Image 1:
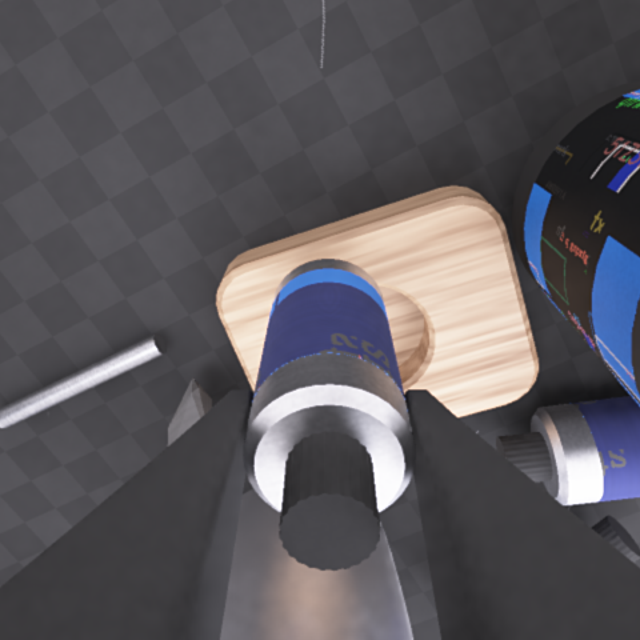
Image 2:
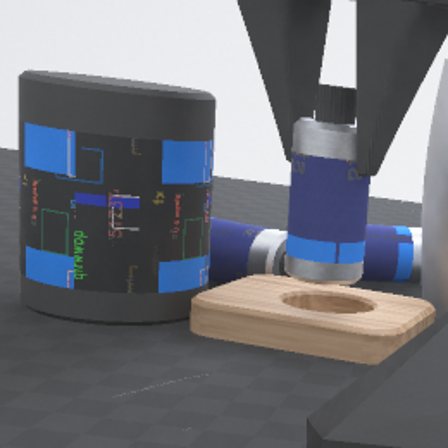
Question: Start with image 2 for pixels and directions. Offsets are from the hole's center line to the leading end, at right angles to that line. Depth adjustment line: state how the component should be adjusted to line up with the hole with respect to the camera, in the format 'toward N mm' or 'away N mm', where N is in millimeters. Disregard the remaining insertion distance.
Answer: away 21 mm
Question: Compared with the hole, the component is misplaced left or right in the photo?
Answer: Left
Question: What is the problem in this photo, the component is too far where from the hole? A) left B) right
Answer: A
